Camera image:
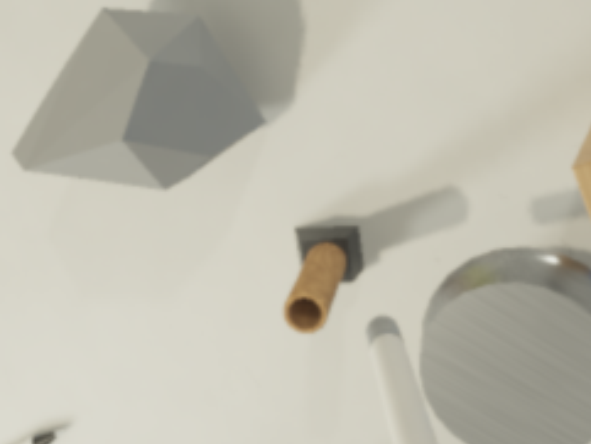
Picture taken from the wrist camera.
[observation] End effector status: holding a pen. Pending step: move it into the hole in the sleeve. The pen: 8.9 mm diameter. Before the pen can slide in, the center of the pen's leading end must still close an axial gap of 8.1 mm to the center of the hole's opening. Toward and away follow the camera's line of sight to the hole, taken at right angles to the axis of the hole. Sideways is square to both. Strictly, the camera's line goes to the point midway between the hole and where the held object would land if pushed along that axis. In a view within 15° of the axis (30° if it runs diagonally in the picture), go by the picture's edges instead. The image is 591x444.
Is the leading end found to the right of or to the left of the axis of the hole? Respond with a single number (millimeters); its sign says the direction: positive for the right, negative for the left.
21.1
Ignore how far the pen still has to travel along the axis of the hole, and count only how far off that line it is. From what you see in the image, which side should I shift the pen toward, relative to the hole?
The left
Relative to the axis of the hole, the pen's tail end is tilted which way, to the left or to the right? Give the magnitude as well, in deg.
11 degrees right
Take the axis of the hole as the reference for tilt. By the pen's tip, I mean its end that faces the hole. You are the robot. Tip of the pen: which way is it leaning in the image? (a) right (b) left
b
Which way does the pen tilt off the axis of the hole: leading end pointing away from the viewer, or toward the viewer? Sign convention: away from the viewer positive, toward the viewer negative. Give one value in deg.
4
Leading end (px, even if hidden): (381, 329)
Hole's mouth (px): (305, 313)
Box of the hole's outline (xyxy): [287, 297, 322, 329]
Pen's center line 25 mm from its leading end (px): (393, 371)
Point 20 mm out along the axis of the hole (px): (292, 345)
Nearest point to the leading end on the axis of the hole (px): (299, 325)
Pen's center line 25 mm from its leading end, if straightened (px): (372, 372)
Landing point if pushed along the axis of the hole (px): (384, 316)
